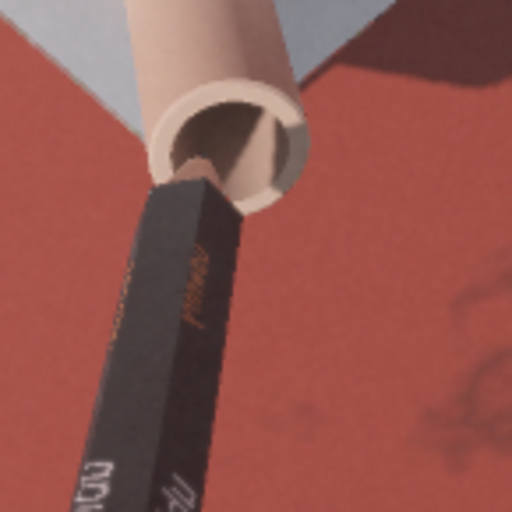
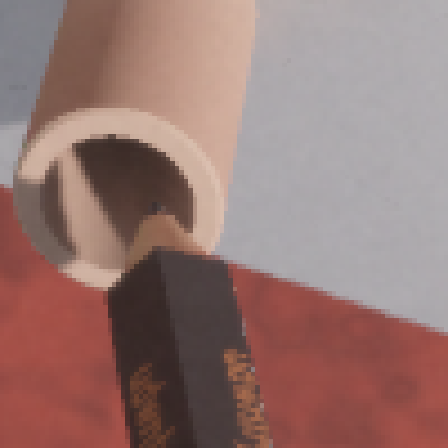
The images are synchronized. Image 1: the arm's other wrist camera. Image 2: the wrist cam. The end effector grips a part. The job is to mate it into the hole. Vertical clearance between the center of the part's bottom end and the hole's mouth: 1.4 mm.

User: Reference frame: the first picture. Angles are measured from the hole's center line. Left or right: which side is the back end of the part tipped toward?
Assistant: Left

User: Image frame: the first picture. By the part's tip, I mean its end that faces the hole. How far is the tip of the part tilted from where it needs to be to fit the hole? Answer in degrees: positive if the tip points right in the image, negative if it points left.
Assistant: +9°

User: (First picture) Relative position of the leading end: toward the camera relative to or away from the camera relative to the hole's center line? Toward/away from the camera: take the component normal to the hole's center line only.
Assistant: toward

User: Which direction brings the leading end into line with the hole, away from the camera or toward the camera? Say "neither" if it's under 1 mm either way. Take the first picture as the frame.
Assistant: away

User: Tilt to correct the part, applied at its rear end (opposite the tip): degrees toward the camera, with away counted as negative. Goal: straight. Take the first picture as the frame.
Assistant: -7°
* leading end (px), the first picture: [201, 155]
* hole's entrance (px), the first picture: [229, 153]
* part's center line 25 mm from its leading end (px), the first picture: [176, 290]
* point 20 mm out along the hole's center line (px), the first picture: [255, 275]
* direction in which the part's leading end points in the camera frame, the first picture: [0.19, -0.58, 0.79]
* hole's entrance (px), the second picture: [118, 205]
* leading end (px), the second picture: [154, 208]
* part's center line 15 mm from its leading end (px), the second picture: [177, 319]
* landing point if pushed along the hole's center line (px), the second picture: [156, 198]
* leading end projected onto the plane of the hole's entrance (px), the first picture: [200, 147]
